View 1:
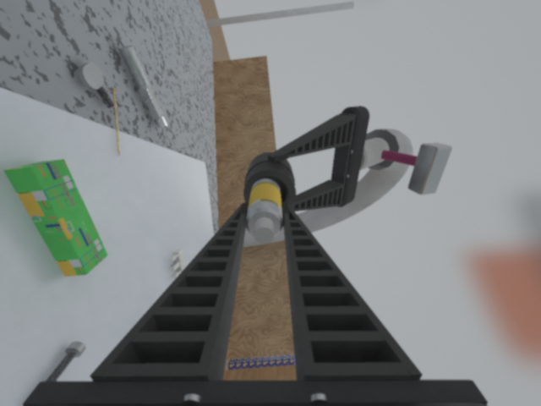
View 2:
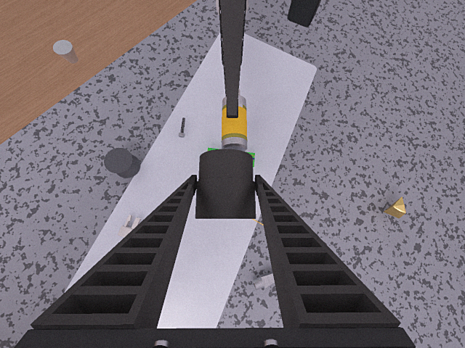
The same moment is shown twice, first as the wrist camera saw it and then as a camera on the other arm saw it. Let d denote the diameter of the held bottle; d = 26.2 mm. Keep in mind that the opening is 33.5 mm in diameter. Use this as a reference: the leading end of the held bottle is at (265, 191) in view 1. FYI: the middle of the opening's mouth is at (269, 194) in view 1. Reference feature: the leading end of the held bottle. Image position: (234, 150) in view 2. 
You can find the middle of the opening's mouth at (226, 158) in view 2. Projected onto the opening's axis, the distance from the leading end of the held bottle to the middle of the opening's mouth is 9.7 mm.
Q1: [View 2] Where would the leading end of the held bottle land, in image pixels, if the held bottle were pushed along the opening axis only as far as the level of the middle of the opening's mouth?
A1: (234, 159)
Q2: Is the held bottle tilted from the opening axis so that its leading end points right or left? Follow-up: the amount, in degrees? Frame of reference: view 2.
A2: 0 deg
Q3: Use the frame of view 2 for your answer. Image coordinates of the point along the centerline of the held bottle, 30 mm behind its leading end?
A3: (234, 123)
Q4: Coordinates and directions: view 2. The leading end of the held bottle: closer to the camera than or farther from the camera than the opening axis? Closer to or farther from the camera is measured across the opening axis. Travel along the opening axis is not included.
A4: farther
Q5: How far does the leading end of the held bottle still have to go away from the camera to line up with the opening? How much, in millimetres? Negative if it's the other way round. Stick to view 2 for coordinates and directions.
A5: -3.7
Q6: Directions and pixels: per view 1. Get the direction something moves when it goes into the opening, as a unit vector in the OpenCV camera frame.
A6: [0.00, -0.46, 0.89]
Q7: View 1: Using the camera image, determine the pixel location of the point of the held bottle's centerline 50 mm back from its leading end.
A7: (264, 220)
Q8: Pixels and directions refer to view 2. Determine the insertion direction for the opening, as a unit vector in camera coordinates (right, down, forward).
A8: [0.00, 0.97, -0.24]
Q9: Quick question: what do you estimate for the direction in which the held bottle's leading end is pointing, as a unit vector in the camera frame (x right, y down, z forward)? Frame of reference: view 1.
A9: [0.00, -0.46, 0.89]
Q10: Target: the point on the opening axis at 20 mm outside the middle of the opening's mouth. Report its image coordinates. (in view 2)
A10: (226, 139)
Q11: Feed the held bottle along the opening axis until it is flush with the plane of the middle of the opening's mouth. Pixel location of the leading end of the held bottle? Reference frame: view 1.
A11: (265, 187)
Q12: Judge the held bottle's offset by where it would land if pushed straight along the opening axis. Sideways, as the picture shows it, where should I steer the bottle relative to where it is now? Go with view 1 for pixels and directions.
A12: Further right
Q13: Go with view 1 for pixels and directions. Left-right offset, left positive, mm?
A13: 3.9 mm
